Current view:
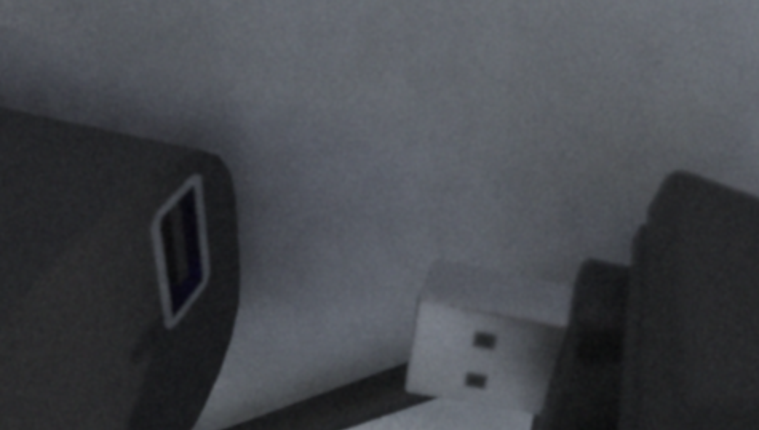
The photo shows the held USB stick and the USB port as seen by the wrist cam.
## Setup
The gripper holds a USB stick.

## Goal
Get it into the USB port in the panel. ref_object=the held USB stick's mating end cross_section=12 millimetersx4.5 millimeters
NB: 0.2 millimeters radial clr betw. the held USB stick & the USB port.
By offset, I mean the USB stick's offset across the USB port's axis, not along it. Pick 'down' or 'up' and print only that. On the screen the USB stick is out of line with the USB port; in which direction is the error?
down

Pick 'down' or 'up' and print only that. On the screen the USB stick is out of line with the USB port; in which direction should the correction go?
up

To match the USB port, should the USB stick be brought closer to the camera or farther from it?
Farther

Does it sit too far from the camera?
No.

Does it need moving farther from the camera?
Yes.
